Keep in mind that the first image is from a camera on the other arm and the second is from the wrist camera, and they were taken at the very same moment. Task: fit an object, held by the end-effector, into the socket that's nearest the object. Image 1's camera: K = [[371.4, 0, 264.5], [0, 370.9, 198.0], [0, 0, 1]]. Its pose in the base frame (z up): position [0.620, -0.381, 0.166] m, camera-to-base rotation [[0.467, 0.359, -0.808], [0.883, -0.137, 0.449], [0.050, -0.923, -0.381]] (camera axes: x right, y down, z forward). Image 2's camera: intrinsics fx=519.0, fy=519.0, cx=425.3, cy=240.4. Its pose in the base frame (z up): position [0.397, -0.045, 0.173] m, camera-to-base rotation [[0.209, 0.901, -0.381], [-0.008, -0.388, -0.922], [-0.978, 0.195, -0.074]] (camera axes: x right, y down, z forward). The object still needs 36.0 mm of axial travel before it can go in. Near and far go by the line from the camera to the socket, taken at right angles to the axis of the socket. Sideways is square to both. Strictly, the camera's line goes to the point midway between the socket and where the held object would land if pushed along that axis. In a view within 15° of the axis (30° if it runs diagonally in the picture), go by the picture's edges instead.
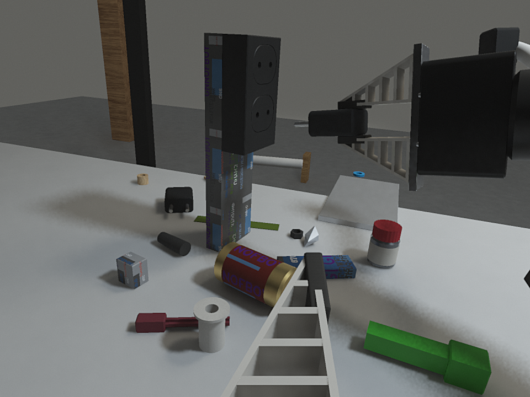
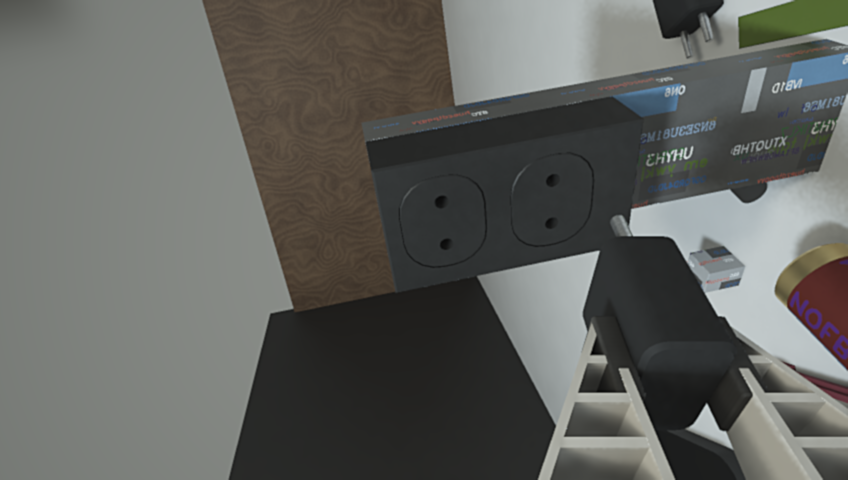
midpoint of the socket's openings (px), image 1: (262, 113)
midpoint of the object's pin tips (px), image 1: (300, 124)
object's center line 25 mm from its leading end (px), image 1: (326, 123)
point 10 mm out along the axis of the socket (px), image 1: (272, 115)
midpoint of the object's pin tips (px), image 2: (610, 243)
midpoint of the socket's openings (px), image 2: (552, 202)
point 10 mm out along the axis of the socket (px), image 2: (562, 216)
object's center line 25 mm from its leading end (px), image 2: (634, 301)
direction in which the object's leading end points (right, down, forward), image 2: [0.00, -0.64, 0.77]
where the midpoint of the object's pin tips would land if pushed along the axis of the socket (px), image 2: (565, 189)
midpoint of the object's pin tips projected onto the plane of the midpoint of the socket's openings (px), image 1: (265, 118)

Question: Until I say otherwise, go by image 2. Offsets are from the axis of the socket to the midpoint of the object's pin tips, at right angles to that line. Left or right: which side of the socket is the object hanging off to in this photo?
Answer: right

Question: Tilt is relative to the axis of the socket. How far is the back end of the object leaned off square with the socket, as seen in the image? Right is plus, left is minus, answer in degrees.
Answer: -11°

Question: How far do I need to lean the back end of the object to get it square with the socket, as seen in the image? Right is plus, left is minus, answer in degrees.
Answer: 11°

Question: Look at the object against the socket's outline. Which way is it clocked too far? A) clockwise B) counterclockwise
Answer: A

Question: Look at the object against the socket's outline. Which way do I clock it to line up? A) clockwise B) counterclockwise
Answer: B

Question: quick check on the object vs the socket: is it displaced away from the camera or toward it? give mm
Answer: toward the camera, 1.2 mm

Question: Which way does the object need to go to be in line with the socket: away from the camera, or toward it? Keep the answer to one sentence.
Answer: It needs to go away from the camera.
